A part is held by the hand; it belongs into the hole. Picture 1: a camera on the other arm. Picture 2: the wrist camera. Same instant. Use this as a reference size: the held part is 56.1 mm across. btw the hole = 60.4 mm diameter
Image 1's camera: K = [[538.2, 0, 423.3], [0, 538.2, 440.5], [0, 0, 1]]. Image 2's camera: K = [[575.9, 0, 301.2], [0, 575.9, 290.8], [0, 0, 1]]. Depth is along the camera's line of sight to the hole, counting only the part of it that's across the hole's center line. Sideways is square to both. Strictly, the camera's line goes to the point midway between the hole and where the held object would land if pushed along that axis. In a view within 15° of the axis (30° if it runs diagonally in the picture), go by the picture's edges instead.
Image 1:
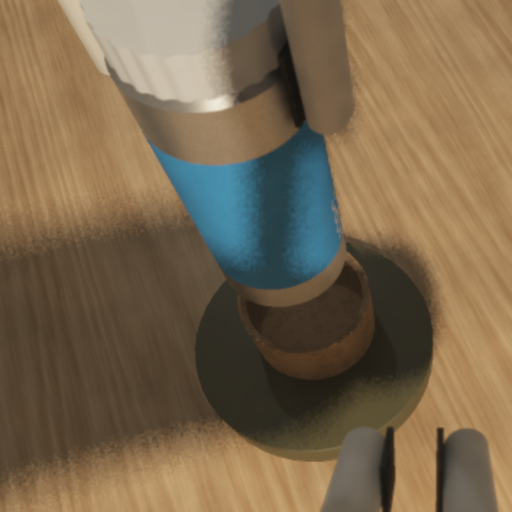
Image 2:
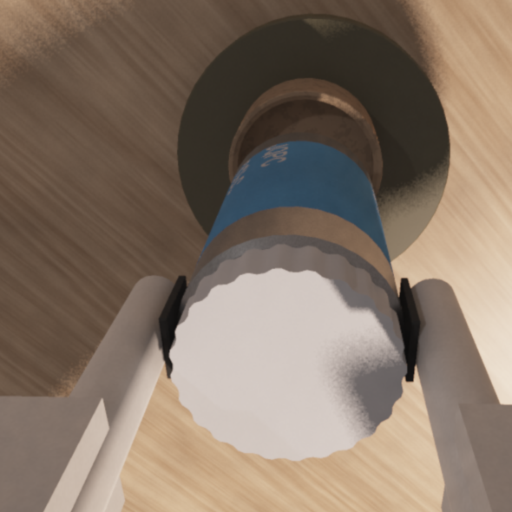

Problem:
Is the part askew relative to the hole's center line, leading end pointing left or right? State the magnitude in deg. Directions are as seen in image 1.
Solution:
Left, 0.6°

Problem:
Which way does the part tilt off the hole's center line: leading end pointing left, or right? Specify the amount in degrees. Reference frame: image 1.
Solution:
Left, 0.6°
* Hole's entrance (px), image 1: (303, 294)
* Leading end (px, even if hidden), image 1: (284, 255)
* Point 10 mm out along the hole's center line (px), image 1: (299, 282)
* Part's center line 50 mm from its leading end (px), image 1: (251, 167)
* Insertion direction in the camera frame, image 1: [0.01, 0.31, 0.95]
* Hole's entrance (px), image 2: (305, 171)
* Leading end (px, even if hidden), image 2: (302, 203)
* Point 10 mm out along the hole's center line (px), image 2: (304, 178)
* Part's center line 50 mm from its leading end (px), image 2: (297, 258)
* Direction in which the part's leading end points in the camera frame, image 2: [0.03, -0.49, 0.87]
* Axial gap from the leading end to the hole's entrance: 33.5 mm
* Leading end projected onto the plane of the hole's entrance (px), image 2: (304, 175)
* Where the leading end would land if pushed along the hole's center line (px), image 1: (301, 297)
